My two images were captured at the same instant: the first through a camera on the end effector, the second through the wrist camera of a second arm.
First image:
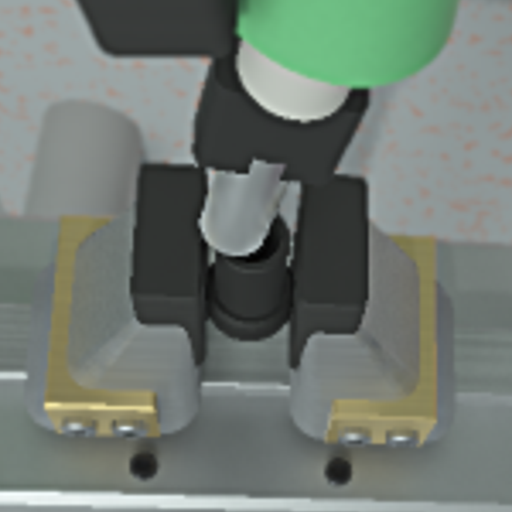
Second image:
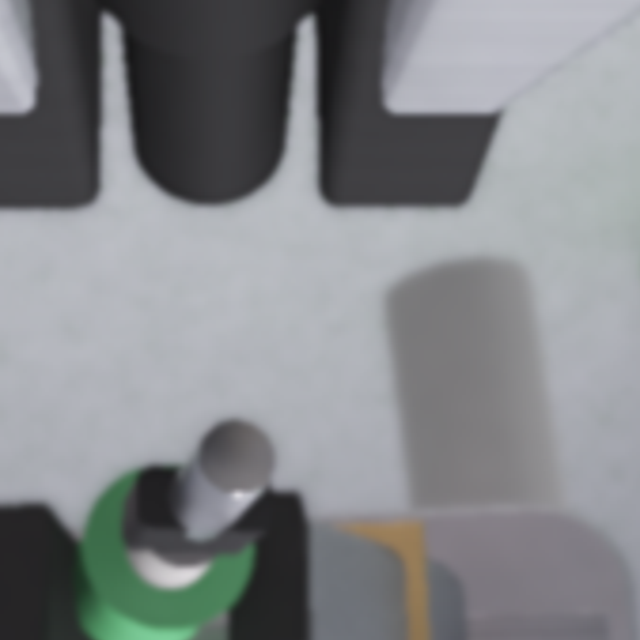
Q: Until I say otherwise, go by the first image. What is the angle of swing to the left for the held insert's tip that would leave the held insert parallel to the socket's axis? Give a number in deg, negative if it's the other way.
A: -10
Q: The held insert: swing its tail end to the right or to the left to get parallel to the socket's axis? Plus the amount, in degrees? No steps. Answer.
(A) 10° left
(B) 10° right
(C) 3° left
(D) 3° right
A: A
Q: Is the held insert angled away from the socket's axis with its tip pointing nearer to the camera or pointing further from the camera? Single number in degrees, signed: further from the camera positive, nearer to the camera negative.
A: -4
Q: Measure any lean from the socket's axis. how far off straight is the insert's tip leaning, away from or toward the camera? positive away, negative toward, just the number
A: -4°
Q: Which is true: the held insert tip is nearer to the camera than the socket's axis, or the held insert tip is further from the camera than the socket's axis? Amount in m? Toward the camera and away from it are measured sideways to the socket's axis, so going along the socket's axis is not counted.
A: nearer, 0.0119 m
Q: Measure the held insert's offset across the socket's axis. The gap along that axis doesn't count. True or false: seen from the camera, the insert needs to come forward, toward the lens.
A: False
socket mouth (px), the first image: (252, 236)
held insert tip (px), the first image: (233, 227)
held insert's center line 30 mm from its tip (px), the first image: (300, 56)
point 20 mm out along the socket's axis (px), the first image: (256, 165)
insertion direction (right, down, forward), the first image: [-0.14, 0.28, 0.95]
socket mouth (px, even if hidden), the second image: (209, 139)
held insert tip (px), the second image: (237, 456)
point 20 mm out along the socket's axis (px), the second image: (209, 281)
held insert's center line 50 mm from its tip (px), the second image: (157, 560)
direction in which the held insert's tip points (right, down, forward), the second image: [0.18, -0.14, -0.97]
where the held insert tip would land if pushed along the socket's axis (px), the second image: (246, 308)
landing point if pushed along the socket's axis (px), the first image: (231, 320)
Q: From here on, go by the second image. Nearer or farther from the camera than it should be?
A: nearer
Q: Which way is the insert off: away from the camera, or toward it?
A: toward
